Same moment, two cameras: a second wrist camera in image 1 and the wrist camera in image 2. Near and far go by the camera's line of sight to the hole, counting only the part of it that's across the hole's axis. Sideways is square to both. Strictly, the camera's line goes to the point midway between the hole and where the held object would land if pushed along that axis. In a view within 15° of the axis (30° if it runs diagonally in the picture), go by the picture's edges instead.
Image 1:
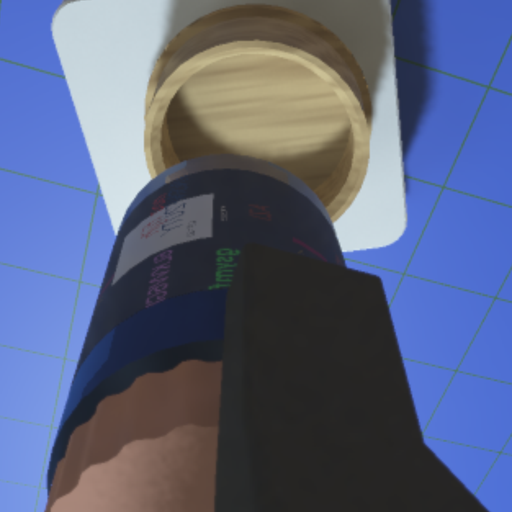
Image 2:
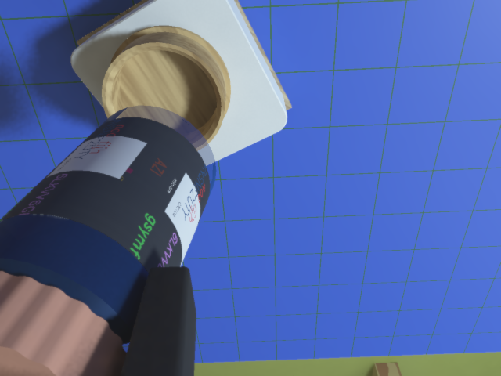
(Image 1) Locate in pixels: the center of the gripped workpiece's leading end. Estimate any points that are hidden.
(228, 257)
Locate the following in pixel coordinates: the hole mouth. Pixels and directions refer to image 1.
(257, 152)
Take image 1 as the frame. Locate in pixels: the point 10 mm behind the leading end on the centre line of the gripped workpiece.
(229, 279)
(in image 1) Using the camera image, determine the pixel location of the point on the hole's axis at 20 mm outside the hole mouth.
(255, 194)
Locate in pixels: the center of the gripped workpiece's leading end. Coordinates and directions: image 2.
(157, 160)
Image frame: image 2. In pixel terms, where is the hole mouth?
(163, 104)
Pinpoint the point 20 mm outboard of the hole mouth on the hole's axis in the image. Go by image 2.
(155, 125)
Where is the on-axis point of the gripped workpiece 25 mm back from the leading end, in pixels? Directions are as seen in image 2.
(128, 203)
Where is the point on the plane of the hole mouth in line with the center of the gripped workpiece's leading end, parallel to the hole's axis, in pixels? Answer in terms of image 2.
(175, 112)
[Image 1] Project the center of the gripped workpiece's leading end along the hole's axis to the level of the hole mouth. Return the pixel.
(237, 164)
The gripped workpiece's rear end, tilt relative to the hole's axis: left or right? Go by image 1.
right
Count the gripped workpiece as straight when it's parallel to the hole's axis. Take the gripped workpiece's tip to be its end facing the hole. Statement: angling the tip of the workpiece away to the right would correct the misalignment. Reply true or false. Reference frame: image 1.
true
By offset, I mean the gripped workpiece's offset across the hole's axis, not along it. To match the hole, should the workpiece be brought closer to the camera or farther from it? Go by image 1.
Closer
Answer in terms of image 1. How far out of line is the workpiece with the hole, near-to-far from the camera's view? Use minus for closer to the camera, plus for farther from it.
+3 mm
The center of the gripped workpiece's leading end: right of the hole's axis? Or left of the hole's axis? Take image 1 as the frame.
left
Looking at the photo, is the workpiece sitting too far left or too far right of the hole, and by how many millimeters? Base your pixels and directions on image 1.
Too far left, 4 mm
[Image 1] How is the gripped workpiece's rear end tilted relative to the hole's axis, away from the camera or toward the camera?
toward
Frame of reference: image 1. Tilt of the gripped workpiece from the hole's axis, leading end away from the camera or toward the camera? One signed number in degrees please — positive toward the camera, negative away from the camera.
-9
